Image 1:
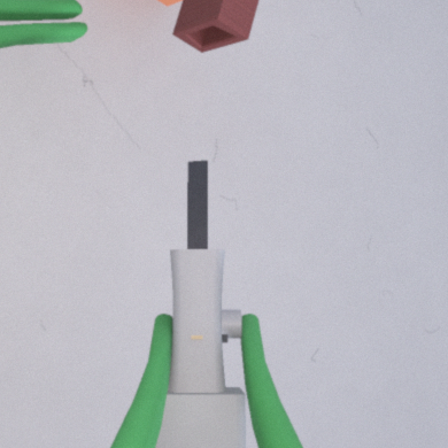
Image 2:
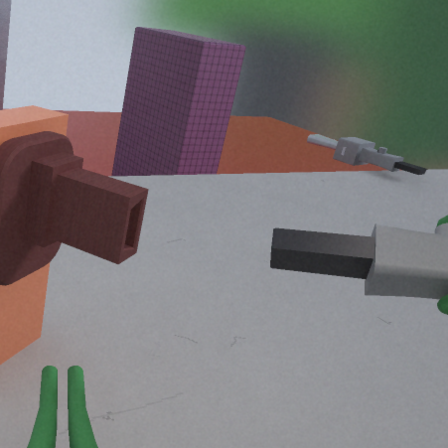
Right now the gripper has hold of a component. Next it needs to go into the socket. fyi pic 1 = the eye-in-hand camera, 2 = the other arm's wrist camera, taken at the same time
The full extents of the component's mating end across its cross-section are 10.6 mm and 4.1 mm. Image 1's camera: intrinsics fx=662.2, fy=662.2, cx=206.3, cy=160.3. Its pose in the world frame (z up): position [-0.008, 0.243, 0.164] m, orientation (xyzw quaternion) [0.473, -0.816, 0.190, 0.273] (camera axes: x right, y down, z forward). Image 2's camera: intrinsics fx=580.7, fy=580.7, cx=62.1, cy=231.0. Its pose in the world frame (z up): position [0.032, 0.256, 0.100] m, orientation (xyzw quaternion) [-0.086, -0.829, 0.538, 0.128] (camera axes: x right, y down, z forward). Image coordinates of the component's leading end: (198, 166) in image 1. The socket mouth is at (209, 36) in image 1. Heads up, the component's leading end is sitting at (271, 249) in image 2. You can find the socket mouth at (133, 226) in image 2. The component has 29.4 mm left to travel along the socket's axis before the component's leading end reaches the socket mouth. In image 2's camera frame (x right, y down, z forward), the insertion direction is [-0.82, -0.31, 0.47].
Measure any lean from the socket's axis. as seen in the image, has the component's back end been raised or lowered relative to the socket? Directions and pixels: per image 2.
it's been raised.
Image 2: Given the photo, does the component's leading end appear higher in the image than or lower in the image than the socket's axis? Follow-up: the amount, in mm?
4.8 mm higher
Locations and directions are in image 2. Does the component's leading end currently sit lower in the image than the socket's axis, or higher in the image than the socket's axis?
higher
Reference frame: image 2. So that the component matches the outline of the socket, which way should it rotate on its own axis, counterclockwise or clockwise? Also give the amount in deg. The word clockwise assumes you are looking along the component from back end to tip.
40° clockwise
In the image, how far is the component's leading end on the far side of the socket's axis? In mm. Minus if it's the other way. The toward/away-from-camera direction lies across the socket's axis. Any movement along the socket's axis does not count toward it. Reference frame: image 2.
2.4
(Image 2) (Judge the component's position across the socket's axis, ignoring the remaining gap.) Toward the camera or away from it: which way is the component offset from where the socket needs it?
Away
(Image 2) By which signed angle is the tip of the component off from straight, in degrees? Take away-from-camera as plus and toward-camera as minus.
-7°
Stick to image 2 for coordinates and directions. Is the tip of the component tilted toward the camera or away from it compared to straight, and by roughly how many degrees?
Toward the camera, 7°
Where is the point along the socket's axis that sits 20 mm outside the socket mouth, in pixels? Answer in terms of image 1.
(185, 119)
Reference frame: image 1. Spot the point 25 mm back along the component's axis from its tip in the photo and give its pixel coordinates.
(197, 288)
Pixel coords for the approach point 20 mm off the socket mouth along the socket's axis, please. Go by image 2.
(217, 255)
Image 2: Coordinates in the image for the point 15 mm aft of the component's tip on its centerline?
(352, 258)
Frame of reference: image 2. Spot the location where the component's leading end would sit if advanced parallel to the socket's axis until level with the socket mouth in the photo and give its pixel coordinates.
(144, 208)
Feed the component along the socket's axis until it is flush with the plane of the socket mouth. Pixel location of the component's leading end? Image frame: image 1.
(232, 42)
